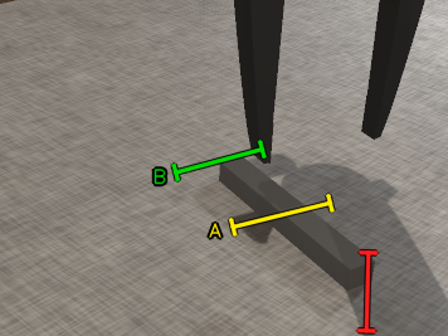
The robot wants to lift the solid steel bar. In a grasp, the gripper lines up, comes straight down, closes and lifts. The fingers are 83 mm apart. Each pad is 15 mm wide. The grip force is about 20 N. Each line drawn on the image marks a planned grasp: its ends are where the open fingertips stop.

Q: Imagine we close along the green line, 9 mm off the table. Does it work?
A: No
